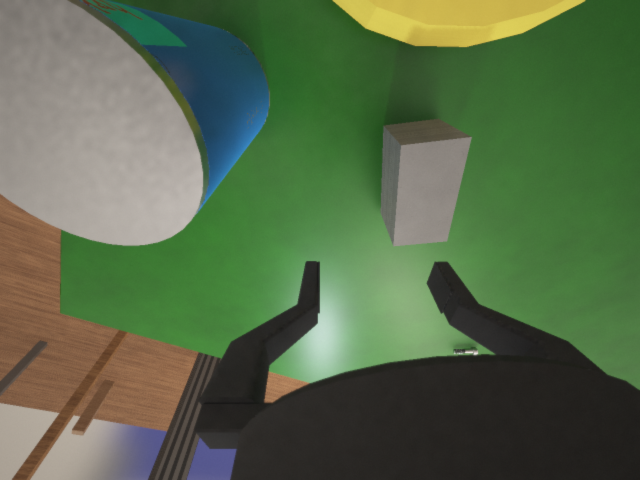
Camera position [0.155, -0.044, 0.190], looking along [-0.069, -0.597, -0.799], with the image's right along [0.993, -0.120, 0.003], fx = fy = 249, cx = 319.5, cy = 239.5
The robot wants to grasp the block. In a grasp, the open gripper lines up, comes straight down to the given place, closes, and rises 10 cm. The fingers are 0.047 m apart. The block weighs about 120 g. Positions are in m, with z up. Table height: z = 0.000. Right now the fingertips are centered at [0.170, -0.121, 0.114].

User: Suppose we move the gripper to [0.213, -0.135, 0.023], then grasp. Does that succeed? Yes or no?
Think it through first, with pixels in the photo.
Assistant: Open fingertips: [379, 194] and [442, 194]
Their height above the table: 0.023 m
Way in: clear.
The fingers overlap it by 0.025 m from their tips.
Width at the pads: 0.039 m
Once gripped, the pads press on it about 5° from head-on.
Weight: about 120 g
Center of mass: [415, 183], 0.009 m horizontally from the middle of where it's gripped
The pads can hold that.
Answer: Yes

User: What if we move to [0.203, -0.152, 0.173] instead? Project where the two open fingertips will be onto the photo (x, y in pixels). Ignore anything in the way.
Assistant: [443, 473] and [598, 472]

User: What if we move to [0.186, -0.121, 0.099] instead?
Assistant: [354, 246] and [454, 247]
